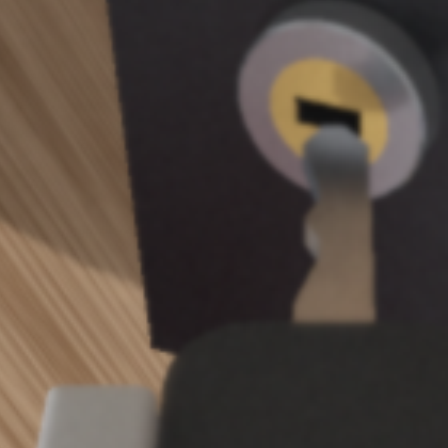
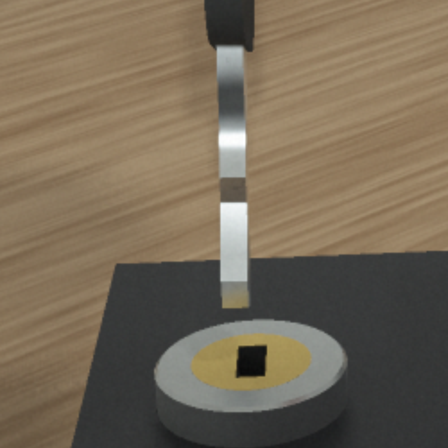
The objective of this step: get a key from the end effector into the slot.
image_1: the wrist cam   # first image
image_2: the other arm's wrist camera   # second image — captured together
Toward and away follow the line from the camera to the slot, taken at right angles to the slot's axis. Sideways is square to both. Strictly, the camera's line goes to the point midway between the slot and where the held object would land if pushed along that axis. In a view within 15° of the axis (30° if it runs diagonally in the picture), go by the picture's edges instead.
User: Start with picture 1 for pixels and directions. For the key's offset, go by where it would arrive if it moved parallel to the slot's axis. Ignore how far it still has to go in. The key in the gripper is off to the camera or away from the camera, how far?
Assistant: To the camera, 2.6 mm.

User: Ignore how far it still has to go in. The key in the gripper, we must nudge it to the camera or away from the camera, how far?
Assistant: Away from the camera, 2.6 mm.

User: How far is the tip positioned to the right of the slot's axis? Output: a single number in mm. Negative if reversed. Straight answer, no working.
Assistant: 1.6

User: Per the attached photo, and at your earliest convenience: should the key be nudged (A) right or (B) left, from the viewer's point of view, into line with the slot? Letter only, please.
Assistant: B

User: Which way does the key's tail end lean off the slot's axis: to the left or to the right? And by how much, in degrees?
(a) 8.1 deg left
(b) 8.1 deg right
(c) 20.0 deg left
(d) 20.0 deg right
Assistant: d

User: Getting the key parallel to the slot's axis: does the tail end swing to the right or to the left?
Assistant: Left

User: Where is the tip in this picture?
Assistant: [332, 138]

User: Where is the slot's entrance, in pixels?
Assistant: [328, 116]

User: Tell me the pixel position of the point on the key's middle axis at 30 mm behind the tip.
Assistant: [332, 351]

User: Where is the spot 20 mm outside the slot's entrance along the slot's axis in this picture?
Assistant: [243, 230]

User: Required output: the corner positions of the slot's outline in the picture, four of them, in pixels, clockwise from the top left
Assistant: [295, 95], [361, 111], [361, 137], [295, 122]

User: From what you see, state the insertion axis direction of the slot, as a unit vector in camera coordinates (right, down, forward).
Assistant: [0.39, -0.67, 0.63]

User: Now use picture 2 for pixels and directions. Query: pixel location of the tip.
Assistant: [236, 307]

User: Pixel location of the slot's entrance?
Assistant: [251, 361]

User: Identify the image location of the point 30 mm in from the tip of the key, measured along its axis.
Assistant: [231, 32]

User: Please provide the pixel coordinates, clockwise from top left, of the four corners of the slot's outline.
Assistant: [238, 346], [267, 345], [265, 376], [235, 378]

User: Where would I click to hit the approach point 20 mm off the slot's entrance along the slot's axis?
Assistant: [241, 192]

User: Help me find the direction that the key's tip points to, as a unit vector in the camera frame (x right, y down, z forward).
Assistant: [0.02, 1.00, 0.00]

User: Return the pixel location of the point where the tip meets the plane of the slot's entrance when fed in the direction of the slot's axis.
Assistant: [238, 350]

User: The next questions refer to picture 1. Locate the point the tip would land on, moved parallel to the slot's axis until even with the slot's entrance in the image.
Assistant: [353, 110]

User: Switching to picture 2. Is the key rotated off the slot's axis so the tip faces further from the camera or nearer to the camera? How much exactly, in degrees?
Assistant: Nearer, 22.6 deg

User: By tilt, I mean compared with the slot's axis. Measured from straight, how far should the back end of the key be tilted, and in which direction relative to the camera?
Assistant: 22.6°, toward the camera
